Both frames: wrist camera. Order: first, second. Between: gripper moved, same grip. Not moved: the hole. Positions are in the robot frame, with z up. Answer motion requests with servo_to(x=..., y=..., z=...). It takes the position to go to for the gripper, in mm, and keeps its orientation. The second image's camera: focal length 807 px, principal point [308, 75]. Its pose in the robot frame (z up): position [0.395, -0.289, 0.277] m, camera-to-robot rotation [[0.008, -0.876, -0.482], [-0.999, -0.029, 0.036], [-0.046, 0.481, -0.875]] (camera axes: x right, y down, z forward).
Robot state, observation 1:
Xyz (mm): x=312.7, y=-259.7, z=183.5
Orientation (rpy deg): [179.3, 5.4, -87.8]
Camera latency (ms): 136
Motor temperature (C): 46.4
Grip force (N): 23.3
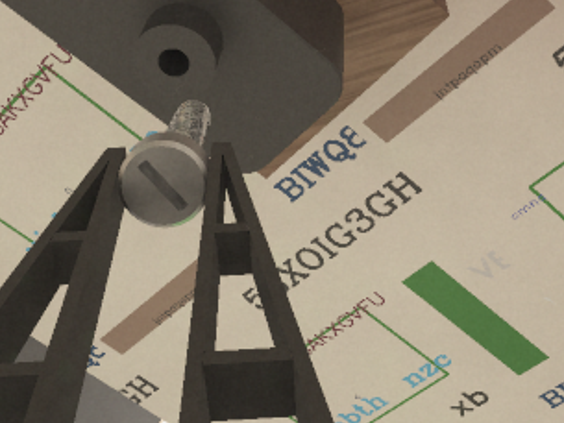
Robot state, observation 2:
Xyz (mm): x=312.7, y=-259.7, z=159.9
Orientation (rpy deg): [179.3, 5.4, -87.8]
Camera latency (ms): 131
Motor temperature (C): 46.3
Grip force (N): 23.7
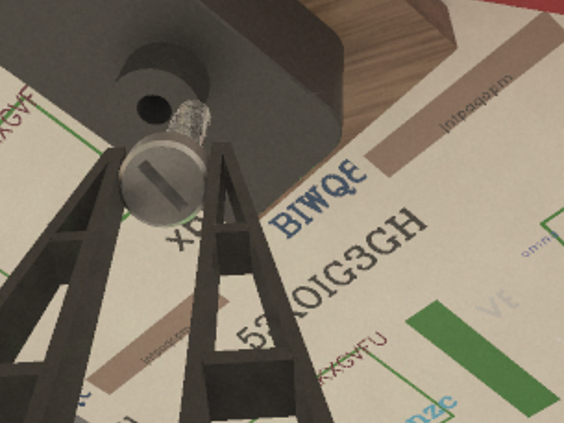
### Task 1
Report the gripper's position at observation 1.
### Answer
x=312.7, y=-259.7, z=183.5

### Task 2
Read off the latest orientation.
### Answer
[179.3, 5.4, -87.8]
